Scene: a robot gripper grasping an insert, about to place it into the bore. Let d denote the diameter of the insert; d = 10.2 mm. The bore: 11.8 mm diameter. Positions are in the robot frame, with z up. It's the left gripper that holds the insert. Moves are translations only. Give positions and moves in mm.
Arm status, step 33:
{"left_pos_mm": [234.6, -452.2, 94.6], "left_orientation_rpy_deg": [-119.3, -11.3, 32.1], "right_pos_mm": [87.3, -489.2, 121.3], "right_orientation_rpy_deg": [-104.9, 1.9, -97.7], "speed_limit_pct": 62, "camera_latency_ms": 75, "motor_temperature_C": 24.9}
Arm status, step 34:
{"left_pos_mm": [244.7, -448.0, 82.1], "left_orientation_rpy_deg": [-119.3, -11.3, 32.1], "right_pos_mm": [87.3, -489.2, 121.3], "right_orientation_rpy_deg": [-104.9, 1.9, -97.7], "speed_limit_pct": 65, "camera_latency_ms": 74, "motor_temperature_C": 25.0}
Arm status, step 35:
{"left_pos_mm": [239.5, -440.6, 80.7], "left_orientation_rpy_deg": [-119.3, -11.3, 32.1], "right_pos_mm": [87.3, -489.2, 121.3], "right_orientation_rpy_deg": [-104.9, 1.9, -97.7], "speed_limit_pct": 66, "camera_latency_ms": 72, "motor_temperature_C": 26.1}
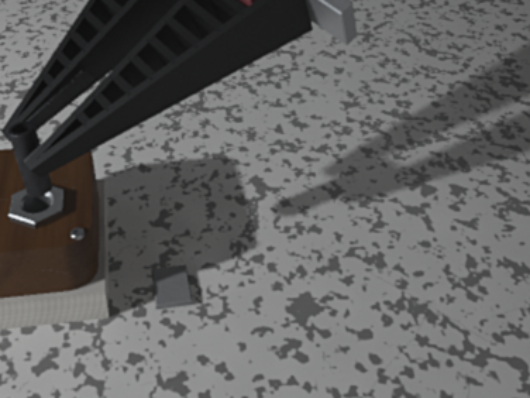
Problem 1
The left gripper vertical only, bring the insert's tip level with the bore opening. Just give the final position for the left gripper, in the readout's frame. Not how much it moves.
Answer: [239.5, -440.6, 64.6]

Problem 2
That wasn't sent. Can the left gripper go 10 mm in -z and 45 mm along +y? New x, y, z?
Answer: [239.5, -395.6, 70.7]

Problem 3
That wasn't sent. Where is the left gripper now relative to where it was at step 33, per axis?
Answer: [4.9, 11.6, -13.9]
